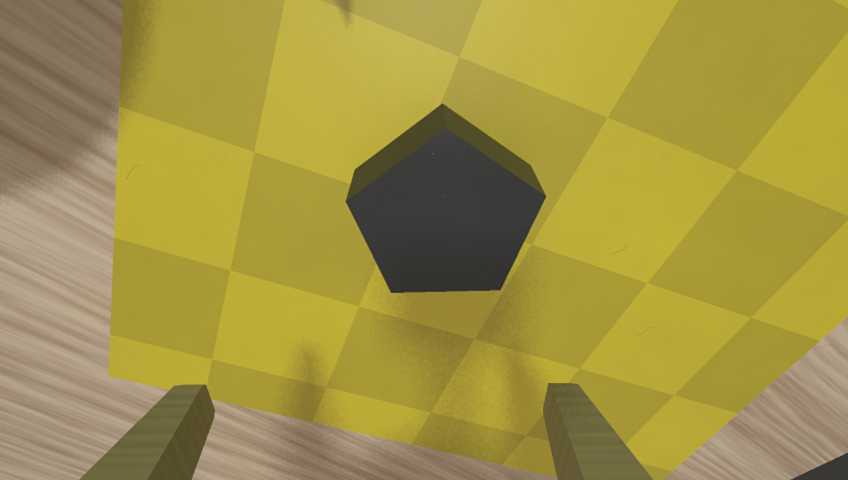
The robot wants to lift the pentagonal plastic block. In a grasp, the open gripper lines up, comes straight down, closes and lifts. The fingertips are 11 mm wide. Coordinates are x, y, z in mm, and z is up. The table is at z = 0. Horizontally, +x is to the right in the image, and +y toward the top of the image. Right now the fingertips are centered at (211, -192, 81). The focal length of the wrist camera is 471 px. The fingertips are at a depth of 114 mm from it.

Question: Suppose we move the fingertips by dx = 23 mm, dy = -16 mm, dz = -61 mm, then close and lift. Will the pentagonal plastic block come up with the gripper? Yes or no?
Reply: No
